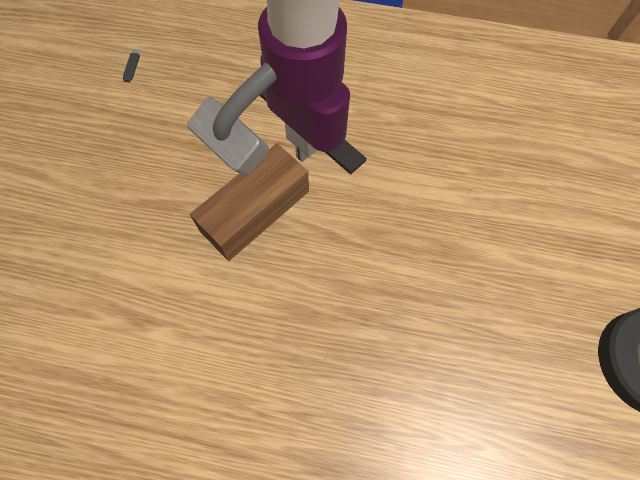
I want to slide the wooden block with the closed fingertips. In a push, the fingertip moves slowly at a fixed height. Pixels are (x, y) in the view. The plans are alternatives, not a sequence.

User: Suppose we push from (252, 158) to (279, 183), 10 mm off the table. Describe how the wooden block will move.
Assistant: It slides, and turns clockwise by about 30° (seen from above).

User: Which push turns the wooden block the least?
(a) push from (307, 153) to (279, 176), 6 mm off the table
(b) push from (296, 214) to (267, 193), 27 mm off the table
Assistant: (a)

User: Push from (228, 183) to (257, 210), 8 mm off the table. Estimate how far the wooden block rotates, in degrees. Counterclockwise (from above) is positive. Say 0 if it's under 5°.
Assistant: 0

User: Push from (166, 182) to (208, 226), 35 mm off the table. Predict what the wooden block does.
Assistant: It slides, and turns counterclockwise by about 20° (seen from above).

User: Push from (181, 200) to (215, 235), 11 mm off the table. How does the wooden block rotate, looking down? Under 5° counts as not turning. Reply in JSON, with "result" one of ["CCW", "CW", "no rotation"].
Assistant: {"result": "CCW"}

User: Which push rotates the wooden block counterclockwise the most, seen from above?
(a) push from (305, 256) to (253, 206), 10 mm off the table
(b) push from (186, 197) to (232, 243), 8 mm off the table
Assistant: (b)

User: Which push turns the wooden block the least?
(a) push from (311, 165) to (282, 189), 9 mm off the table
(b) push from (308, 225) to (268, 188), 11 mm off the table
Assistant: (a)
